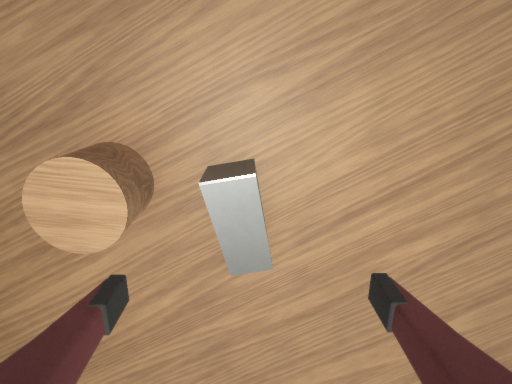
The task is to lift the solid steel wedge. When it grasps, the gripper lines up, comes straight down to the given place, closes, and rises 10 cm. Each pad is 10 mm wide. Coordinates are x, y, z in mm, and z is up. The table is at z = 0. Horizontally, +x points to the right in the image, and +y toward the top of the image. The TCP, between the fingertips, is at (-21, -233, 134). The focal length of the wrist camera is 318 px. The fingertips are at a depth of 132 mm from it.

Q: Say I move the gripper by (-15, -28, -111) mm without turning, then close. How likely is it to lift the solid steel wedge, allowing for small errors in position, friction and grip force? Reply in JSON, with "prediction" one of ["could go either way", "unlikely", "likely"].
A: {"prediction": "could go either way"}

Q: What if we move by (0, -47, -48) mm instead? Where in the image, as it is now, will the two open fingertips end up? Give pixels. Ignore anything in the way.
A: (166, 307) and (332, 306)

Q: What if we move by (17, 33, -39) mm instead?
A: (182, 184) and (381, 184)

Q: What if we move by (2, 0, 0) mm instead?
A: (134, 287) and (374, 285)

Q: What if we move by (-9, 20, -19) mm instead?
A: (116, 224) and (338, 223)

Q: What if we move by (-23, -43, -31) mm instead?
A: (115, 322) and (298, 320)

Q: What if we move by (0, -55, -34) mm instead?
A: (161, 336) and (337, 334)
